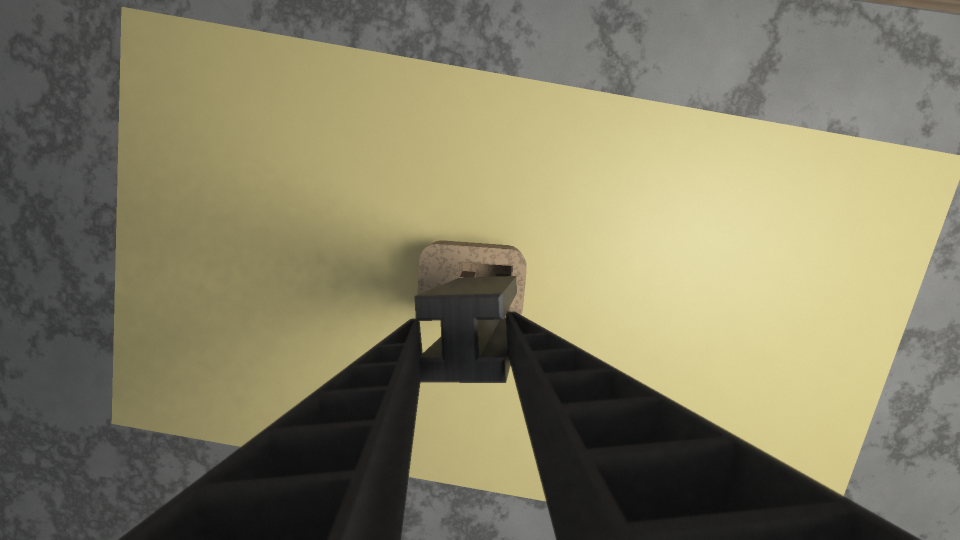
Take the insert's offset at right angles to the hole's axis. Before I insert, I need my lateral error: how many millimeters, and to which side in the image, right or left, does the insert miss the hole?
3.1 mm, right
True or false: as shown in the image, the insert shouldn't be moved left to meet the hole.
False
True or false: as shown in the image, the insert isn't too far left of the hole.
True
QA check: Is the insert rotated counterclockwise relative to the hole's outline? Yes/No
Yes
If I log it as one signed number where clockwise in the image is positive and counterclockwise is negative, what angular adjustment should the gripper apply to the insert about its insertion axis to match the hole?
7.1°
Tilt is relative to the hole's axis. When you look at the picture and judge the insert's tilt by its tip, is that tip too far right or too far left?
The tip is too far right.
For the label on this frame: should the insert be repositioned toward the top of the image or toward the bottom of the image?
Top
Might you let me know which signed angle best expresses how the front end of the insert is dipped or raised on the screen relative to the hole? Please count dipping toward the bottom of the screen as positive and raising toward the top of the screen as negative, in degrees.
+5.5°
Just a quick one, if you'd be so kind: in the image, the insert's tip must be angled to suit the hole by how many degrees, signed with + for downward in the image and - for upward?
-5.5°
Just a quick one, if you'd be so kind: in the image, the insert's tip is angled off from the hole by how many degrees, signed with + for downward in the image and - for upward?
+5.5°
